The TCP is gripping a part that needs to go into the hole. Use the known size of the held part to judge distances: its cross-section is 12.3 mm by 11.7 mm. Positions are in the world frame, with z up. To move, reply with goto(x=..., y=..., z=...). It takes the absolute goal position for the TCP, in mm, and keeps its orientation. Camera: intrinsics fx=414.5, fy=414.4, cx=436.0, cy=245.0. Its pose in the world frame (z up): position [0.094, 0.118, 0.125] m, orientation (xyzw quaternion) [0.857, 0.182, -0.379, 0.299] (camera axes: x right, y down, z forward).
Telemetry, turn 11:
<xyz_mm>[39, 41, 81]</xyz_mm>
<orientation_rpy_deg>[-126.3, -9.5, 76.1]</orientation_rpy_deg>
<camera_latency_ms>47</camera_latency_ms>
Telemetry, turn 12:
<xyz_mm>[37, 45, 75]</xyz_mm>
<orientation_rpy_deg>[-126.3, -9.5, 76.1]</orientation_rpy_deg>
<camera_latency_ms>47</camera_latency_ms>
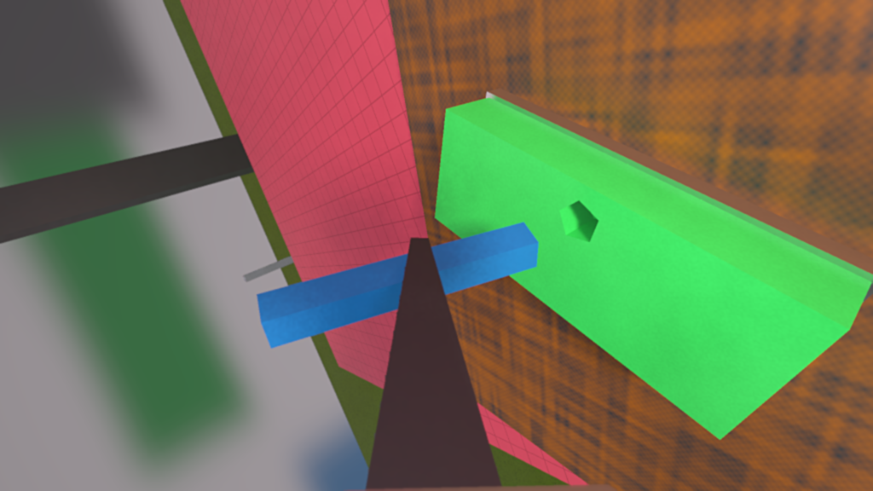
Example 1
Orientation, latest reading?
[-126.3, -9.5, 76.1]

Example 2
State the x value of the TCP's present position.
37

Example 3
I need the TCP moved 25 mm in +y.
goto(x=37, y=70, z=75)

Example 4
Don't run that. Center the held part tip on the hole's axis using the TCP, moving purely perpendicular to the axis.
goto(x=40, y=47, z=75)
